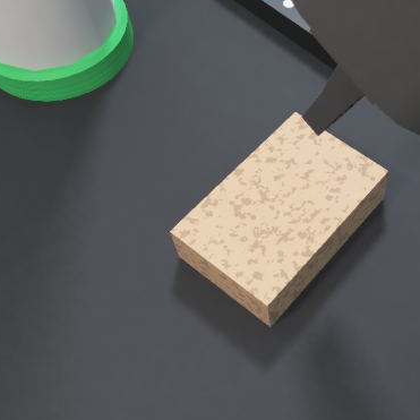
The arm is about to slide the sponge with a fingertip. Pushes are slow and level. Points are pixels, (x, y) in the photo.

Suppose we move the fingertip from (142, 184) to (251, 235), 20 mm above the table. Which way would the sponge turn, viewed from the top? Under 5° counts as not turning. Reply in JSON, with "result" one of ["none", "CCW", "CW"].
{"result": "CCW"}
